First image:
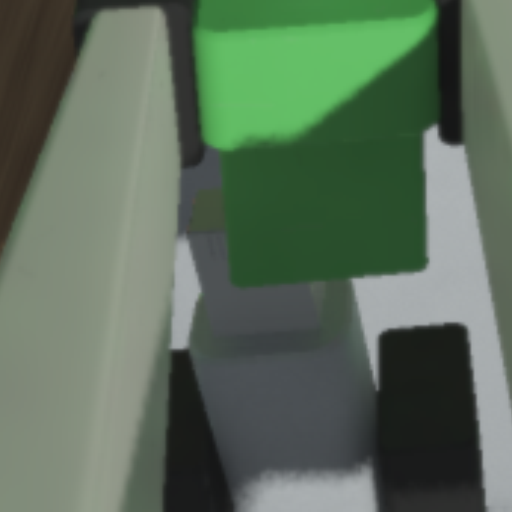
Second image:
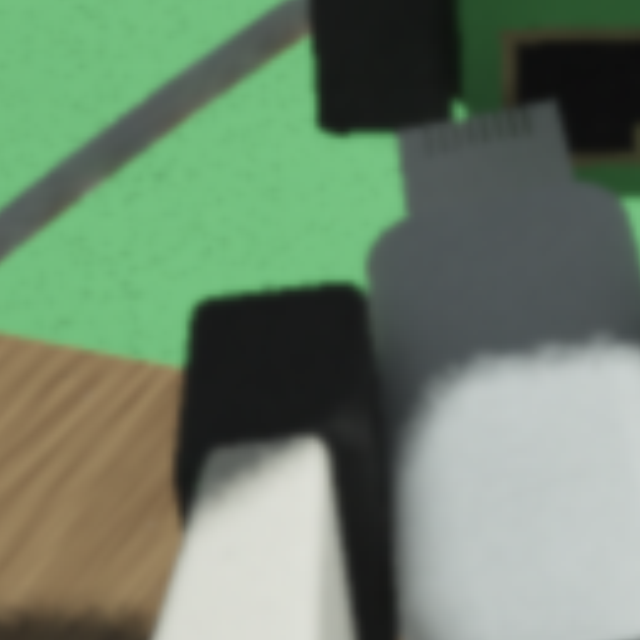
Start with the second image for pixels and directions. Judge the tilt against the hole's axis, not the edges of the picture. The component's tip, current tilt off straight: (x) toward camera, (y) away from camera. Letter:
x
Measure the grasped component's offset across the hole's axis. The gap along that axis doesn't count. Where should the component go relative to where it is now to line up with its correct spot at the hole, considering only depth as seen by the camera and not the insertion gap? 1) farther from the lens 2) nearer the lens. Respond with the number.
2
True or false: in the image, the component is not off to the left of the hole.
False
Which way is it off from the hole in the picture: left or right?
Left
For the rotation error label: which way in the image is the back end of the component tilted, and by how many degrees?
Right, 7°
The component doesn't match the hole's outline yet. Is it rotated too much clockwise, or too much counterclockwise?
It's rotated too much counterclockwise.
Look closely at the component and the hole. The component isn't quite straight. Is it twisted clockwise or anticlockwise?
anticlockwise
